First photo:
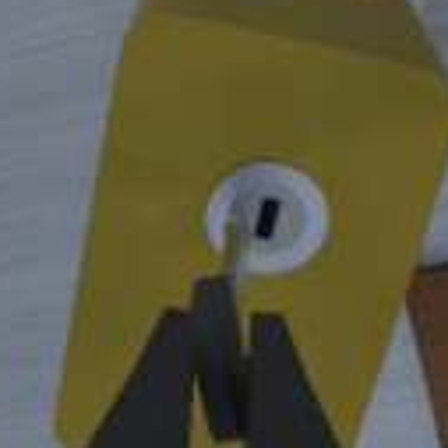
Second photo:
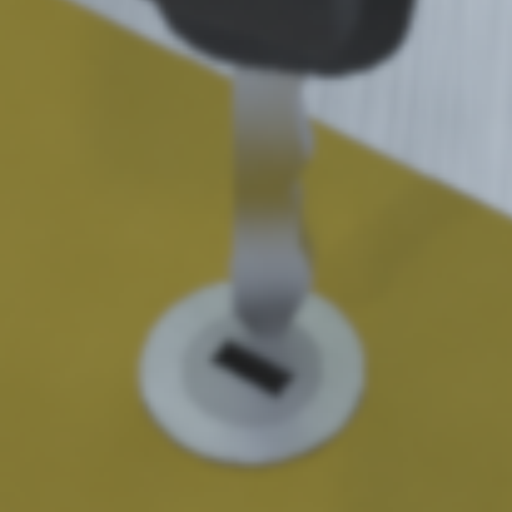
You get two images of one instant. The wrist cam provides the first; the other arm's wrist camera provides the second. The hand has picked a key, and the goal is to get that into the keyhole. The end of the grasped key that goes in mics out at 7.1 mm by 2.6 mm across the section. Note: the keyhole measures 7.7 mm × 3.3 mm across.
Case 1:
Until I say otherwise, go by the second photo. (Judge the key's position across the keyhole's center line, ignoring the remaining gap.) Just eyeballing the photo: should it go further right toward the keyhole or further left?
It should go further left.
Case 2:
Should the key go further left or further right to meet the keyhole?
left
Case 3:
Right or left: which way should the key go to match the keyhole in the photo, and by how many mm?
Left, 1.8 mm
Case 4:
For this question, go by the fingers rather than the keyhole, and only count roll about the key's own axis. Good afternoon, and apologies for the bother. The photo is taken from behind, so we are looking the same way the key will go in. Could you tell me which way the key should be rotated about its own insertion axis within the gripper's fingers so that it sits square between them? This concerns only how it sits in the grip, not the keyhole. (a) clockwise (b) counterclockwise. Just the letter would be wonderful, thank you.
a
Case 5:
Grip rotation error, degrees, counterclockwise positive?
+14°
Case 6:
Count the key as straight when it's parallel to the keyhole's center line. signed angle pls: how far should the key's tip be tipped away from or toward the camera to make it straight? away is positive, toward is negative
+2°
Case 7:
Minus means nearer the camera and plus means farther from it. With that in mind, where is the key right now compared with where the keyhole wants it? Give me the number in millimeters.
+4.2 mm
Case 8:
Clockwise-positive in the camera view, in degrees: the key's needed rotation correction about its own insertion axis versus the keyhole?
23°
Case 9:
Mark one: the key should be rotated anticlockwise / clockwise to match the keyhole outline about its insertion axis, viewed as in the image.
clockwise
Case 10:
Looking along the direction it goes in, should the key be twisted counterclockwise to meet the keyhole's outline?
No.
